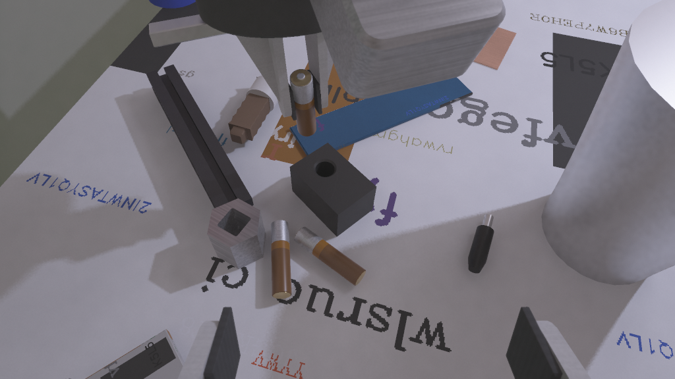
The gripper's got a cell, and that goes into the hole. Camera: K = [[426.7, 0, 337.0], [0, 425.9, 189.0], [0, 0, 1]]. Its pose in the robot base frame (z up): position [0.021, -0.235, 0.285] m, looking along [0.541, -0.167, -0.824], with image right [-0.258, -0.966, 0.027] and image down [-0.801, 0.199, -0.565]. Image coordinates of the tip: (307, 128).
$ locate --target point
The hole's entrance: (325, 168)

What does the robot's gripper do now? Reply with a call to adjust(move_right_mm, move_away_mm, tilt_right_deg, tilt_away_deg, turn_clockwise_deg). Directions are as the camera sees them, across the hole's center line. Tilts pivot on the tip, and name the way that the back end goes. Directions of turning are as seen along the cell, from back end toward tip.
adjust(9.7, -8.9, 2, 11, 0)
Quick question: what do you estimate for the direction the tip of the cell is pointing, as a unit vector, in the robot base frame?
[0.17, -0.07, -0.98]
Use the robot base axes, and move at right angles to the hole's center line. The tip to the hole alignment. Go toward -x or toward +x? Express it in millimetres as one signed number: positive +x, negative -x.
-10.8
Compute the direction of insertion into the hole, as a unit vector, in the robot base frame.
[0.00, 0.00, -1.00]
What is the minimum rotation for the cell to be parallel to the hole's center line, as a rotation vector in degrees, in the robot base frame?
[4, 10, 0]
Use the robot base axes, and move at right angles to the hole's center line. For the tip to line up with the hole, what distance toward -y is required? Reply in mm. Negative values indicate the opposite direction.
7.6
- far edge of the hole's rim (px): (324, 160)
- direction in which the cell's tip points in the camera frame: [0.00, 0.40, 0.92]
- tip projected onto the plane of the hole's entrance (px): (308, 156)
